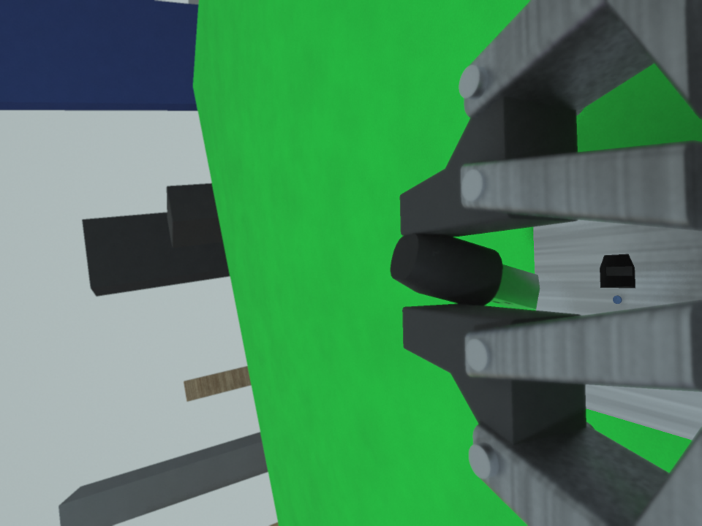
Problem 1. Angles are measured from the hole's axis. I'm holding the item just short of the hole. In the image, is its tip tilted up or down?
Down
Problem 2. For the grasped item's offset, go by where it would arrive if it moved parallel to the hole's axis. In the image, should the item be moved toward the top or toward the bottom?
Top
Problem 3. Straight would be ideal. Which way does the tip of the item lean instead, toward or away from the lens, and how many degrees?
Toward the lens, 6°
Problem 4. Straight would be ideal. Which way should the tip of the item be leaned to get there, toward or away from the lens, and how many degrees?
Away from the lens, 6°
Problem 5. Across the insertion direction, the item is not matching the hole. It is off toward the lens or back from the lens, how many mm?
Back from the lens, 1.2 mm.
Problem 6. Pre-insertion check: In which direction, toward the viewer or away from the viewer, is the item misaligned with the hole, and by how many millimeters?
Away from the viewer, 1.2 mm
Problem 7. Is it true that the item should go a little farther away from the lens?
No
